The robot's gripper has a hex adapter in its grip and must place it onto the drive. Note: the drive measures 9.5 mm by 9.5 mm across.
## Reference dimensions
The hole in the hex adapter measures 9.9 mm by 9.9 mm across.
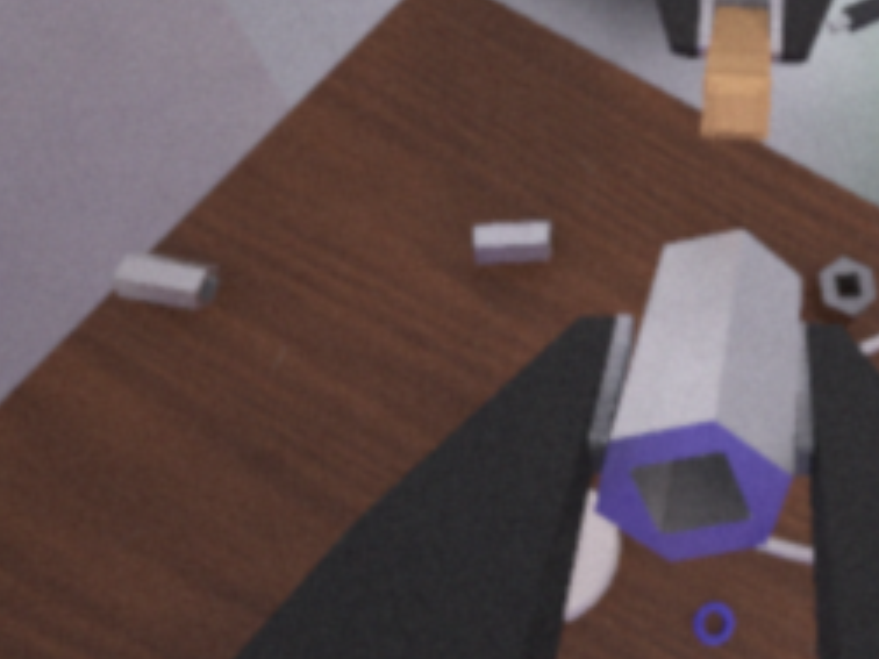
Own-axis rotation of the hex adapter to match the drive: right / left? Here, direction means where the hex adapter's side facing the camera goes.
Right
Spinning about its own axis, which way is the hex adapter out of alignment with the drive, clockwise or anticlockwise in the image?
It's out anticlockwise.
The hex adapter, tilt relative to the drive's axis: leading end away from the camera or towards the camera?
Towards
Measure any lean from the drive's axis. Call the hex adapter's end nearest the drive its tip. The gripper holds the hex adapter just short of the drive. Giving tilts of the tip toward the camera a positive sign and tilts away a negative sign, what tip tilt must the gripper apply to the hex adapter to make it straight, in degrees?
-5°
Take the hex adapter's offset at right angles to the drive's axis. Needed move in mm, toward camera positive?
19.2 mm
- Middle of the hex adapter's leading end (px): [724, 291]
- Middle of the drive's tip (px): [736, 113]
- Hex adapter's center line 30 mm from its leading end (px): [696, 466]
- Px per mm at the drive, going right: 7.3
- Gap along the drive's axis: 15.8 mm
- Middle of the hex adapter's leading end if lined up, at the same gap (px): [733, 158]
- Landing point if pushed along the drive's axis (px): [728, 235]
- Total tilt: 6°
